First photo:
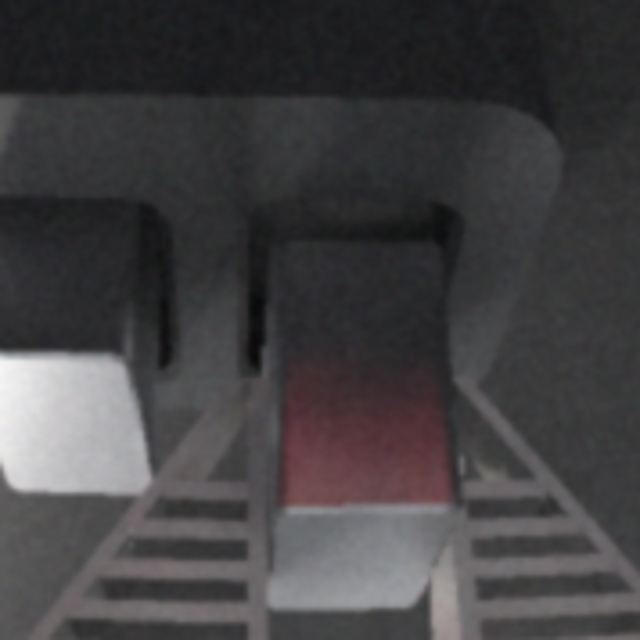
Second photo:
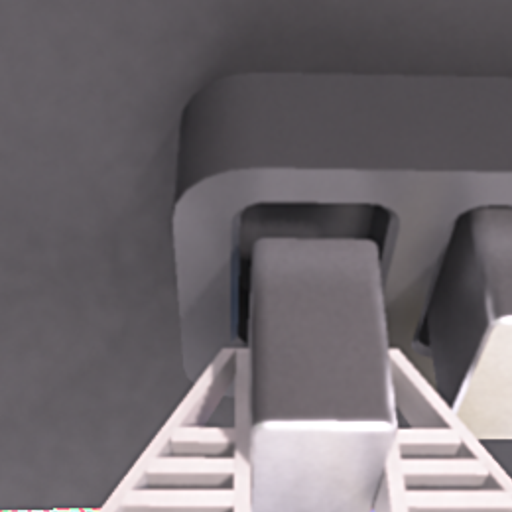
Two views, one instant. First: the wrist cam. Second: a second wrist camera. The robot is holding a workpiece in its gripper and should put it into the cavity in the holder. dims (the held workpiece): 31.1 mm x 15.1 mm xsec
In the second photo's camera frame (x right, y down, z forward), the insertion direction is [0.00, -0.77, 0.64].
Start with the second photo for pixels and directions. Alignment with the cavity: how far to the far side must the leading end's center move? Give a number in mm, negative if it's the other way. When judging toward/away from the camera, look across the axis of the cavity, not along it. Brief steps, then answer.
The second photo: leading end at [306, 308], cavity at [307, 288]
The first photo: leading end at [344, 321], cavity at [341, 305]
Let g be the gap along the axis, d the offset away from the second photo's camera, and s the offset to the right in the second photo
s ≈ -0.2 mm
In the second photo it looks 2.7 mm out along the axis: 0.84 g + 0.55 d = 2.7
In the first photo it looks 1.5 mm out along the axis: 0.87 g - 0.5 d = 1.5
Solving: g = 2.4 mm, d = 1.2 mm
=> -1.2
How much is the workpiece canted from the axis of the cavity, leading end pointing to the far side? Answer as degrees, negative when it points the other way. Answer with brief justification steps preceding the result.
Leading end at [306, 308]
20 mm back along its center line: [313, 451]
If it were straight, that would be at [313, 453]
The difference has a component of 2.0 px to the near side
At about 3.49 px/mm, that's 2.0 / 3.49 = 0.6 mm
Its rear end leans asin(0.6 / 20) = 2° that way, so its leading end points to the far side
=> +2
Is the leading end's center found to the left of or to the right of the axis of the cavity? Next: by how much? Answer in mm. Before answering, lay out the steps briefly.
Leading end at [306, 308], cavity at [307, 288]
Gap along the axis ≈ 2.4 mm
Pushed straight in, it lands at [306, 293]
Its miss has a component of 1.7 px left
Scale that way ≈ 7.49 px/mm
Offset = 1.7 / 7.49 = 0.2 mm
=> 0.2 mm left
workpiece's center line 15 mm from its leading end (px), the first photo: [350, 466]
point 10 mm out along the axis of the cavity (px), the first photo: [344, 397]
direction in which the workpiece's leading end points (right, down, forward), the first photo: [-0.01, -0.82, 0.57]
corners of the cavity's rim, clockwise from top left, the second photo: [240, 206], [395, 209], [361, 353], [237, 352]
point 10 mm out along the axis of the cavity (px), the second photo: [310, 354]
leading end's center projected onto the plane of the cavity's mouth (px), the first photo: [343, 299]
